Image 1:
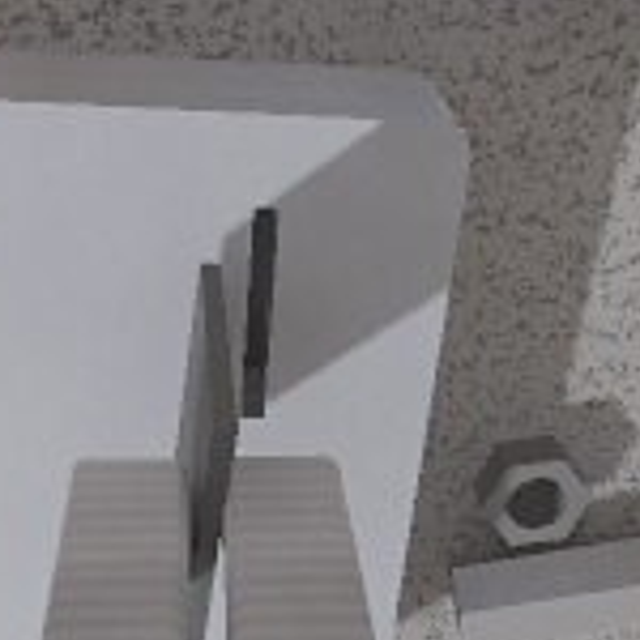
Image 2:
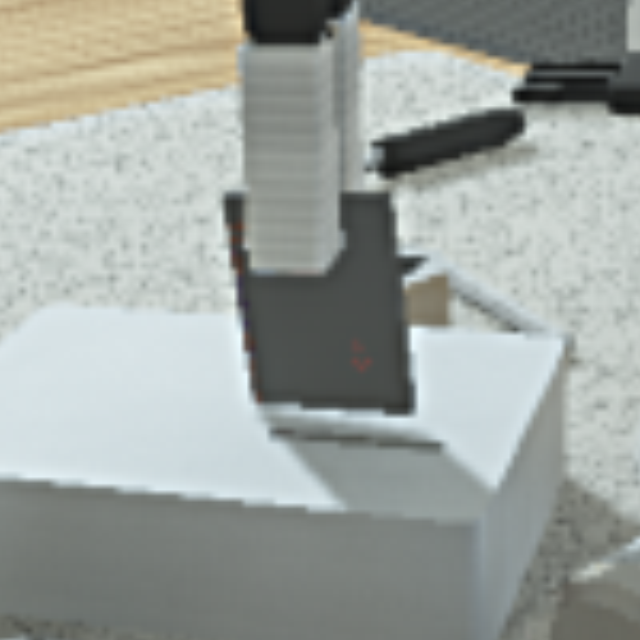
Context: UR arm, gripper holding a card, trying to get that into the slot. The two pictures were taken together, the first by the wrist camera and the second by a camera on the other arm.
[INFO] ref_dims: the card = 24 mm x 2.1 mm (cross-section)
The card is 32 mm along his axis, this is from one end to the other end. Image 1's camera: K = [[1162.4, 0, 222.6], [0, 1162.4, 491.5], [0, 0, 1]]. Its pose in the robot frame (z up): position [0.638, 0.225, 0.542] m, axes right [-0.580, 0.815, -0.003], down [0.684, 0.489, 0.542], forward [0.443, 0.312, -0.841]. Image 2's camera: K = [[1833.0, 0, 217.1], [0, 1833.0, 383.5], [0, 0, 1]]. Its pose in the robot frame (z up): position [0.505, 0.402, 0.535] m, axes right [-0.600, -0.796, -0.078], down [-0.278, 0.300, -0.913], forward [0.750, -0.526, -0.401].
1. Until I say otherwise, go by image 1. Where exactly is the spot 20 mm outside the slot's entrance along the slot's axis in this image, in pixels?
[263, 407]
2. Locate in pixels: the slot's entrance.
[258, 318]
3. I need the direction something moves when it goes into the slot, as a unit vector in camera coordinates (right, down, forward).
[0.00, -0.54, 0.84]
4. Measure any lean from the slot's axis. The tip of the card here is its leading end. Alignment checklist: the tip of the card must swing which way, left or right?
right
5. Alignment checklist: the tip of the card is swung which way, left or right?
left
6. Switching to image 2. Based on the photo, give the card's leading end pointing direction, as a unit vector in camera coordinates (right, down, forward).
[0.14, 0.89, 0.43]
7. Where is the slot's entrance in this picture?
[355, 440]
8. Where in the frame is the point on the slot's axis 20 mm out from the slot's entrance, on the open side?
[348, 303]
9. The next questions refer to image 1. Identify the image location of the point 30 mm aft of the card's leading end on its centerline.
[206, 532]
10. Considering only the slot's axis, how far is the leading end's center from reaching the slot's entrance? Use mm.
1.5 mm
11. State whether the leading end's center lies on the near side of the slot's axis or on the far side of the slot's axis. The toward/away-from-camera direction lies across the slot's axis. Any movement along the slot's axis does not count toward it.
Far side
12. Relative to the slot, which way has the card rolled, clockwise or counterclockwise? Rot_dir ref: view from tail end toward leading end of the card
Clockwise
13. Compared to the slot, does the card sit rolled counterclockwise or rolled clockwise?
Clockwise
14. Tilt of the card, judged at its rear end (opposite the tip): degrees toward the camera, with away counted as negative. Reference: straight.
-3°
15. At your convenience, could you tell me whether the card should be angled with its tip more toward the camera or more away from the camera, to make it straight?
Away
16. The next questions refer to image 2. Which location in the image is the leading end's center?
[333, 407]
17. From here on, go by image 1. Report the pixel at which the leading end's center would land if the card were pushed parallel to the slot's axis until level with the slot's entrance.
[196, 357]
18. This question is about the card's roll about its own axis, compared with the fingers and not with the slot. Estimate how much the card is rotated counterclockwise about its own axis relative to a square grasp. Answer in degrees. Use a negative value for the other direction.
-8
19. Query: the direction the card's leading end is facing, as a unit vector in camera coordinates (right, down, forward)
[-0.05, -0.59, 0.81]
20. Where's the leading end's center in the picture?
[196, 363]
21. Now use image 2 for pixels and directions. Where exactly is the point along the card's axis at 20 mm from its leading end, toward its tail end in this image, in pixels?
[316, 276]
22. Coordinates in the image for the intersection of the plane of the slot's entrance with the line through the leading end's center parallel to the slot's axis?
[334, 417]
